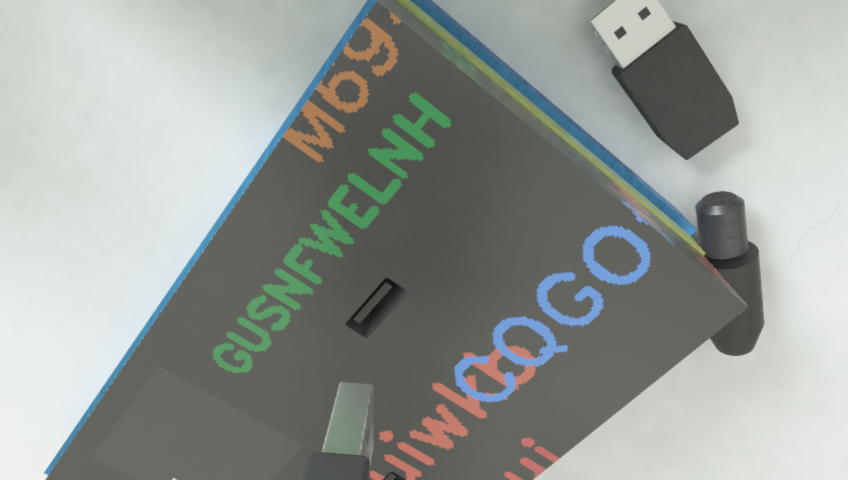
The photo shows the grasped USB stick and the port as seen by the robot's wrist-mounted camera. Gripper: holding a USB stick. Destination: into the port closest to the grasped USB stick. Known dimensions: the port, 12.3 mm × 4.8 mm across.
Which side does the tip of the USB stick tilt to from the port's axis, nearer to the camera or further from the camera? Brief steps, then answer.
If it were straight, the USB stick would be seen about 44° from end-on
It's seen about 49° from end-on
Its rear end leans 49 - 44 = 5° further from the camera, so its tip points nearer to the camera
=> Nearer

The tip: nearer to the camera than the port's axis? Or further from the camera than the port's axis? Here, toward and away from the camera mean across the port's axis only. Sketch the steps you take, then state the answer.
Tip at (357, 414), port at (376, 308)
Gap along the axis ≈ 24.0 mm
Pushed straight in, it lands at (373, 314)
Its miss has a component of 5.9 px further from the camera
Scale that way ≈ 4.87 px/mm
Offset = 5.9 / 4.87 = 1.2 mm
=> Further

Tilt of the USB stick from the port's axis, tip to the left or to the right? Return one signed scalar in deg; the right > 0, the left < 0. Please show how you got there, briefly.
Tip at (357, 414)
10 mm back along its center line: (344, 478)
If it were straight, that would be at (347, 474)
The difference has a component of 2.7 px to the left
At about 8.35 px/mm, that's 2.7 / 8.35 = 0.3 mm
Its rear end leans asin(0.3 / 10) = 2° that way, so its tip points to the right
=> 2

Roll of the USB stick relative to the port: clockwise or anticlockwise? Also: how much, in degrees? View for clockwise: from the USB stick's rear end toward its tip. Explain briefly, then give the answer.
Across its tip, its midline runs from (340, 412) to (373, 415)
Matched to the port, that would run from (343, 406) to (370, 421)
So it's rolled about 35° anticlockwise
=> 35° anticlockwise
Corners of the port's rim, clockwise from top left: (386, 276), (409, 292), (366, 338), (344, 324)
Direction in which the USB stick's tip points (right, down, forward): [0.06, -0.52, 0.85]
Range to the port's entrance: 10.0 cm
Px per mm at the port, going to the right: 5.9
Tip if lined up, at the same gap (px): (360, 407)
